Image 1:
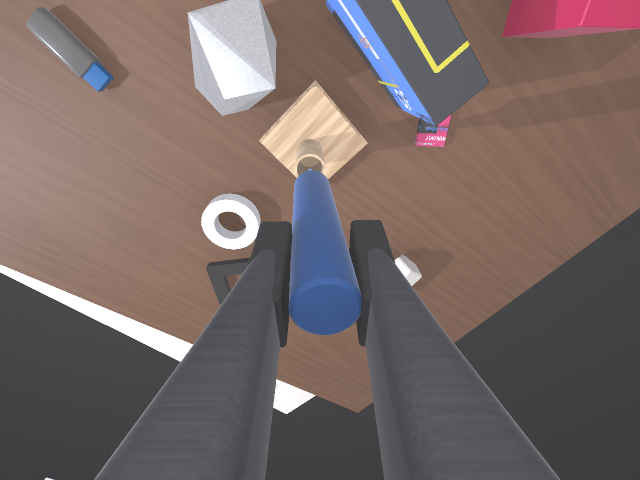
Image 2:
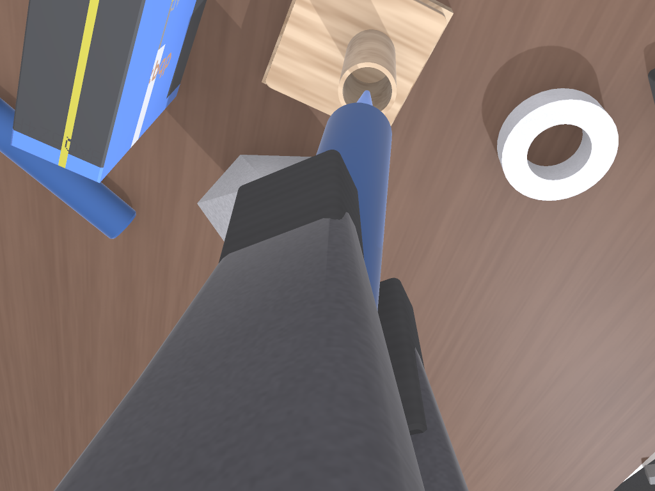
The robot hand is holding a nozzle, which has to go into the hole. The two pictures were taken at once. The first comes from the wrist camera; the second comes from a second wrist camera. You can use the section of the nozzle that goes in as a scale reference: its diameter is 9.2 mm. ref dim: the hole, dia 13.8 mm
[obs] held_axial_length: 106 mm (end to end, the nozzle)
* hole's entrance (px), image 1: [310, 169]
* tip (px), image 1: [310, 170]
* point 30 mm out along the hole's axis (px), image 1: [310, 190]
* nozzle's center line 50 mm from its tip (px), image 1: [314, 207]
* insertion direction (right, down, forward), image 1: [-0.04, -0.51, 0.86]
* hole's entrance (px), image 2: [367, 91]
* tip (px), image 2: [366, 93]
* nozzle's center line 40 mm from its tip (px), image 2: [353, 156]
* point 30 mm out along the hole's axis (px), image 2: [363, 136]
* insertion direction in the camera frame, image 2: [0.09, -0.58, 0.81]
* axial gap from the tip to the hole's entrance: 1.3 mm
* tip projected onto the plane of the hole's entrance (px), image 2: [367, 91]
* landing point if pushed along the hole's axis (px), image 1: [310, 169]
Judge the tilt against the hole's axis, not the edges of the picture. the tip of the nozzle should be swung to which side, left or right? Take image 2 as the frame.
left
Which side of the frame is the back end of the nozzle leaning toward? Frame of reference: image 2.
Left
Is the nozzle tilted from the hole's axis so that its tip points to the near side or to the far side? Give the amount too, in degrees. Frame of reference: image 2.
0 degrees
